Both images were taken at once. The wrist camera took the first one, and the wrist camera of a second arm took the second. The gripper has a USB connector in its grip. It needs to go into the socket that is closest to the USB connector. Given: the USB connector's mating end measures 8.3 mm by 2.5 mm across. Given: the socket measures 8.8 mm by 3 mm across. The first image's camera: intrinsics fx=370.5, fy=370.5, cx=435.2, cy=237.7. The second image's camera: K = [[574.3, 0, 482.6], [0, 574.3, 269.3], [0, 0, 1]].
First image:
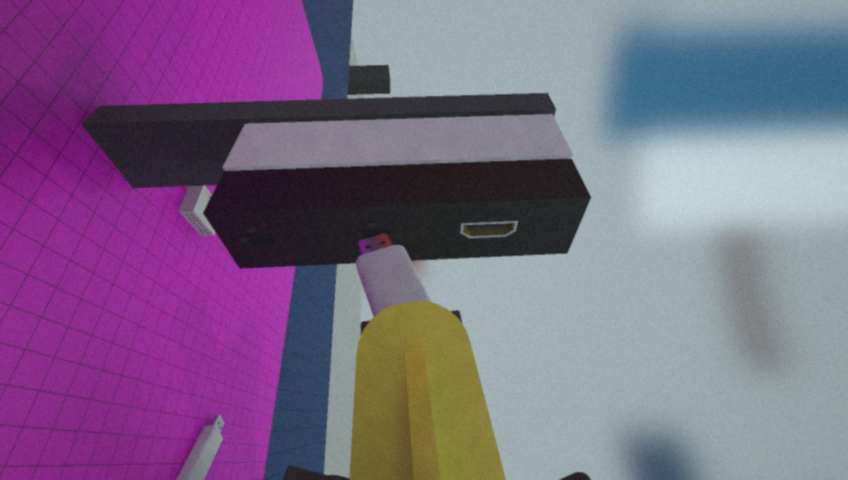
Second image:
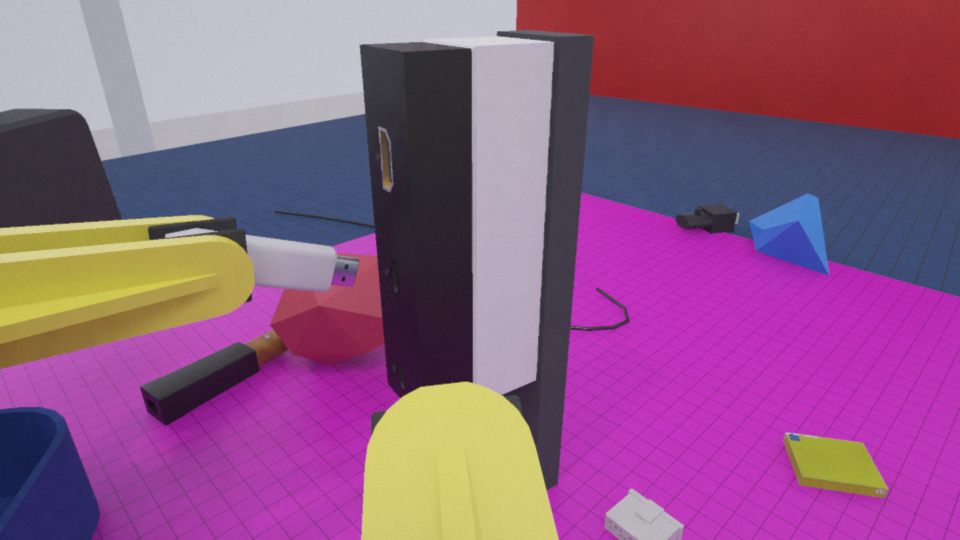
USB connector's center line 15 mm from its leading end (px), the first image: [390, 282]
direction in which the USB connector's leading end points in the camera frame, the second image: [0.83, 0.11, 0.54]

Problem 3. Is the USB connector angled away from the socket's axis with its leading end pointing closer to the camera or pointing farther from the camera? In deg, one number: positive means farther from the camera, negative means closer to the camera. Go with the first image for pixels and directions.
9

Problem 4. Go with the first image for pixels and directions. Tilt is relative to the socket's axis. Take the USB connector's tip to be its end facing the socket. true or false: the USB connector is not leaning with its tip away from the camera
false

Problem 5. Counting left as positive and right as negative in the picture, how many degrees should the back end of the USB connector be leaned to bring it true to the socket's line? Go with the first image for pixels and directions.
18°

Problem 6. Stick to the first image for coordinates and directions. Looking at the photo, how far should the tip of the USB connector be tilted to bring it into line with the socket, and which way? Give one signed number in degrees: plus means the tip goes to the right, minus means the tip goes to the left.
18°
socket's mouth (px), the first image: [374, 234]

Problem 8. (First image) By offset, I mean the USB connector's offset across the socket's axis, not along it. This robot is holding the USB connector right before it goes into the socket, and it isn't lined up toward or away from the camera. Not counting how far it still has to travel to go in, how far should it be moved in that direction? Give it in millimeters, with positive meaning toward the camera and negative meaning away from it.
-7.1 mm

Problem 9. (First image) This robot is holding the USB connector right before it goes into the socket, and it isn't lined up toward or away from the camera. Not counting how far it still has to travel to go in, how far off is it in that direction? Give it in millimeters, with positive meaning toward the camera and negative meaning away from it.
+7.1 mm

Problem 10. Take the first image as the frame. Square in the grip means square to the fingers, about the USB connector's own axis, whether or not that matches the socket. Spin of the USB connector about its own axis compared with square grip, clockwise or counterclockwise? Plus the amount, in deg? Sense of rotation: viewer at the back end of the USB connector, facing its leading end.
1° clockwise
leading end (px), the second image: [355, 272]
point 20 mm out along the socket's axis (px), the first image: [369, 295]
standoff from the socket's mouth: 8.2 mm
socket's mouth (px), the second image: [394, 278]
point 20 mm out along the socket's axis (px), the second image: [322, 297]
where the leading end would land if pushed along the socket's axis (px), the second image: [383, 265]
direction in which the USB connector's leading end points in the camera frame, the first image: [-0.38, -0.62, 0.68]
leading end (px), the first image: [372, 240]
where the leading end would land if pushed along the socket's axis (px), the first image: [374, 216]
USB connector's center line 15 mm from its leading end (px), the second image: [299, 266]

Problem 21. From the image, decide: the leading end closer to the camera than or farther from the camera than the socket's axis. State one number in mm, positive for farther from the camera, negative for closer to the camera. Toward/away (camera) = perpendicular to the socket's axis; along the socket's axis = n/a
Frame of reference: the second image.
5.8

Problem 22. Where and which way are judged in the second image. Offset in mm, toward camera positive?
-5.8 mm

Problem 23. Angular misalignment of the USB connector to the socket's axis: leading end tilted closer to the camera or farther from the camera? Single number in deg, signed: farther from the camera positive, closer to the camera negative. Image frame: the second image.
4

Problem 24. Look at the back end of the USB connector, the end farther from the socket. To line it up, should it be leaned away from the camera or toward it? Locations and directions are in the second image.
Away

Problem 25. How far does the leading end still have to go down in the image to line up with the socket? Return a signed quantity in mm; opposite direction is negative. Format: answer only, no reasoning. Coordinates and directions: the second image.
4.1

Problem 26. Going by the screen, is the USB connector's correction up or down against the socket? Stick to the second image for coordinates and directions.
The correction is down on the screen.
